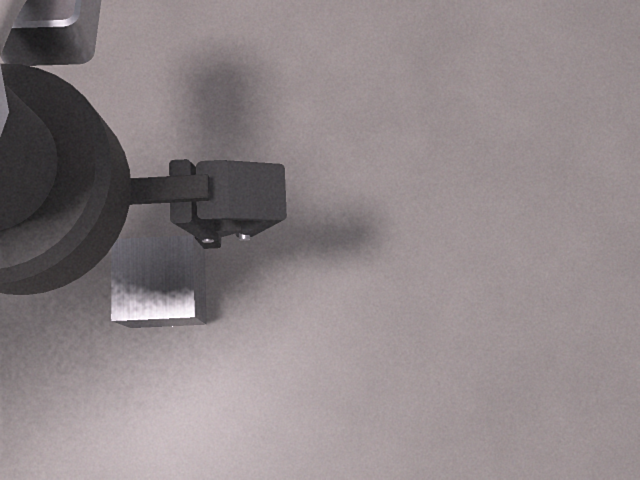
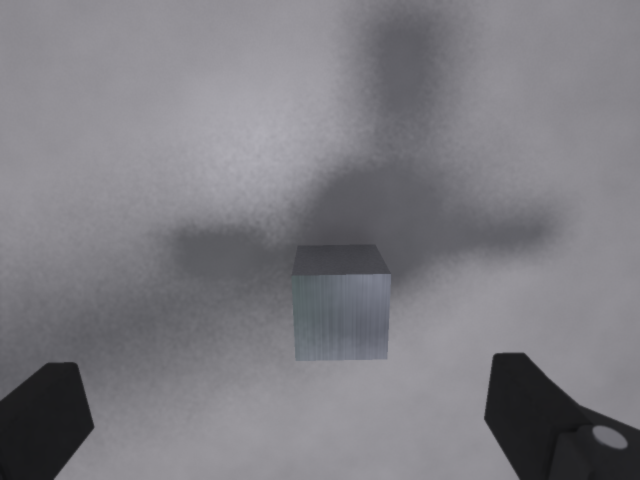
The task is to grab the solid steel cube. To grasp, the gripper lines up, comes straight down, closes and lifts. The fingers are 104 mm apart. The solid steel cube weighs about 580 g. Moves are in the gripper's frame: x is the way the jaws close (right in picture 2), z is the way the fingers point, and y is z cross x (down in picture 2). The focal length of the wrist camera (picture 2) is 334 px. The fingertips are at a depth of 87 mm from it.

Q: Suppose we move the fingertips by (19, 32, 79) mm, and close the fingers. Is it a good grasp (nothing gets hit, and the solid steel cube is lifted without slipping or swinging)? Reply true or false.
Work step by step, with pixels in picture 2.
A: Open fingertips: (240, 334) and (443, 329)
Their height above the table: 22 mm
Way in: clear.
The fingers overlap it by 20 mm from their tips.
Width at the pads: 42 mm
Once gripped, the pads press on it head-on.
Weight: about 580 g
Center of mass: (338, 297), 18 mm horizontally from the middle of where it's gripped
The pads can hold that.
Answer: true

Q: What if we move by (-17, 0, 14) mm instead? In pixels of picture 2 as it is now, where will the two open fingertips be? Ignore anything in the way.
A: (62, 363) and (409, 356)
